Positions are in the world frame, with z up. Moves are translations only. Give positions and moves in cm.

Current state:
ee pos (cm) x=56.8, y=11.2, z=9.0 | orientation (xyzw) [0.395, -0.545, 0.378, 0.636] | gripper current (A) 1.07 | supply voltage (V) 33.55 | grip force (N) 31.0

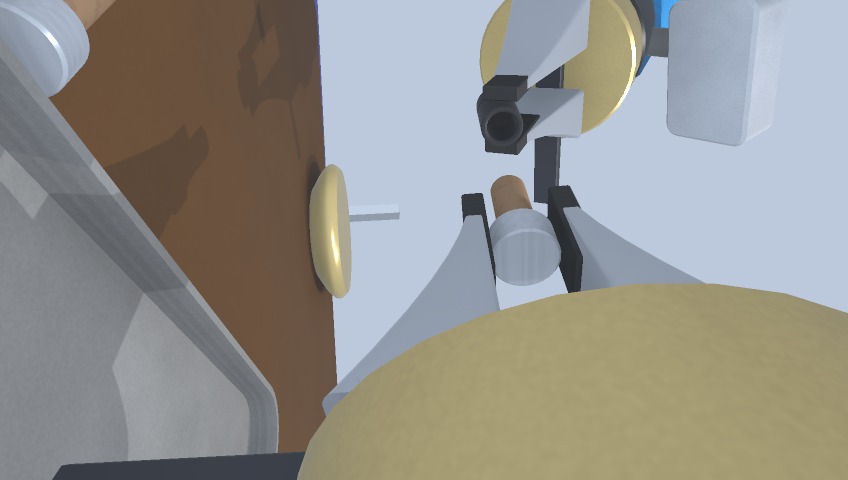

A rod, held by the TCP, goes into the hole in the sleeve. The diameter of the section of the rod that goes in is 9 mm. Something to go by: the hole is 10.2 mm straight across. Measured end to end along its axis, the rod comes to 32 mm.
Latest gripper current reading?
1.07 A
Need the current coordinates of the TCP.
x=56.8, y=11.2, z=9.0
